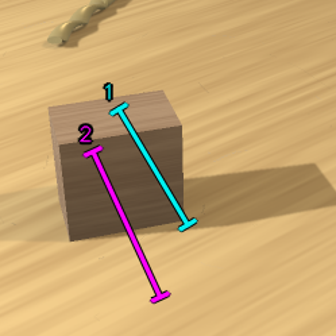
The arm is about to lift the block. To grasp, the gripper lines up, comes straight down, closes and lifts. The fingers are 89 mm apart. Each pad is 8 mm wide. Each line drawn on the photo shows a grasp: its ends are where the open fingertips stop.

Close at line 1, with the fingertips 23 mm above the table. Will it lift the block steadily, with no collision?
Yes
